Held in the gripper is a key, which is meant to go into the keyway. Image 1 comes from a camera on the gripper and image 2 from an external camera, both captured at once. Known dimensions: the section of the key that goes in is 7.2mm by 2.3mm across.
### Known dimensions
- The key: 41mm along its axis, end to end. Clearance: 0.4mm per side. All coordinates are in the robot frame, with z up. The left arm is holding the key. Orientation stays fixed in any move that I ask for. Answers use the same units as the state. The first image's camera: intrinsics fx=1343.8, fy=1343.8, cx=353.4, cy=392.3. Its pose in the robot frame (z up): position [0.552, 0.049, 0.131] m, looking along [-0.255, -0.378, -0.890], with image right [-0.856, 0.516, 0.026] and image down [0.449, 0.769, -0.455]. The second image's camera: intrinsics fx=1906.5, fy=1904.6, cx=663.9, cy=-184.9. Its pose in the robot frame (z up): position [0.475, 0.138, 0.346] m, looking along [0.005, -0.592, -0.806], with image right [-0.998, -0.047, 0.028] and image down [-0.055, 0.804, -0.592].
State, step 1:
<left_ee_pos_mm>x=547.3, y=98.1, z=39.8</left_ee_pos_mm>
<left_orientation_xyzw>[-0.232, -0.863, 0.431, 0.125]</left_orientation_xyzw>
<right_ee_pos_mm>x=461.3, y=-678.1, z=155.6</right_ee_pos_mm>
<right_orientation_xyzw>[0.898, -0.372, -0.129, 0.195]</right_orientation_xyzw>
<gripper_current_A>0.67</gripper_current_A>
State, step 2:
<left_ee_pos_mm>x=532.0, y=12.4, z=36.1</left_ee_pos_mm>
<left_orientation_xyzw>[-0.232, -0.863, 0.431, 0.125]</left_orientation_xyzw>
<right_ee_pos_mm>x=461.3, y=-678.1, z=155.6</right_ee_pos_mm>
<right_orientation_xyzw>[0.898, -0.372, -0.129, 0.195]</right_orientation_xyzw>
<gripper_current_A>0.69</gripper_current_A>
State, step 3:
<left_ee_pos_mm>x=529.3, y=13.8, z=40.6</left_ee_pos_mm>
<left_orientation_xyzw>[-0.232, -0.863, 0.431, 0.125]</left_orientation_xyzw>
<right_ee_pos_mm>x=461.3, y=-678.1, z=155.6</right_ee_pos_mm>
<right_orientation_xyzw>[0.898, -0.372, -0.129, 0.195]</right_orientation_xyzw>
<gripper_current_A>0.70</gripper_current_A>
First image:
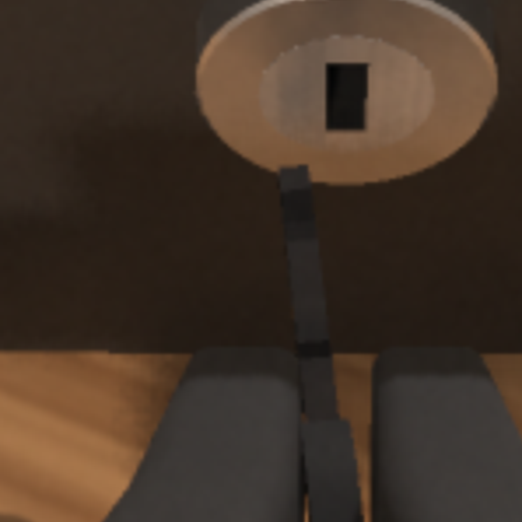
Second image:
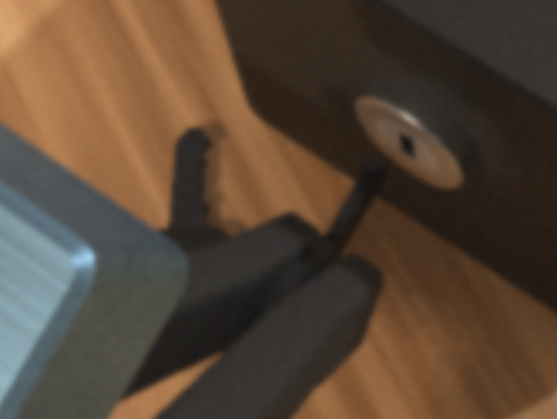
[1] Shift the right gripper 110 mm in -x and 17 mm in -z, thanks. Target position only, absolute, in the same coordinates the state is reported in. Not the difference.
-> x=351.3, y=-678.1, z=138.6
